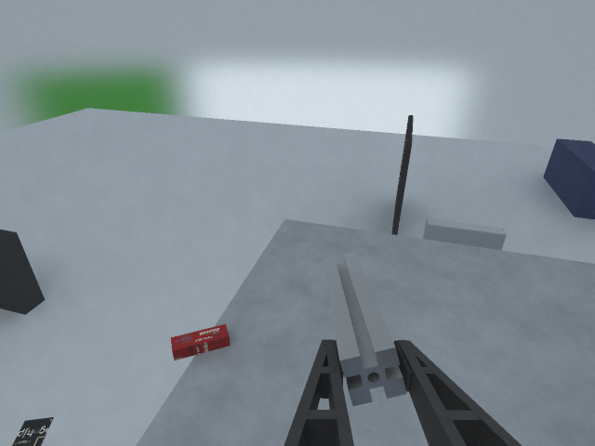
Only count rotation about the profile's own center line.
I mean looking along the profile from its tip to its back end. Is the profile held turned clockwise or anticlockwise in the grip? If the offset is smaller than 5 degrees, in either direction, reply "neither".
Clockwise
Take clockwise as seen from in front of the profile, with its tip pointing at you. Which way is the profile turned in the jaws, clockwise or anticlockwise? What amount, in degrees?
Clockwise, 16 degrees
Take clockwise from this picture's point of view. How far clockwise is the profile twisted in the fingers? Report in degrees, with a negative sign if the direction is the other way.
-16
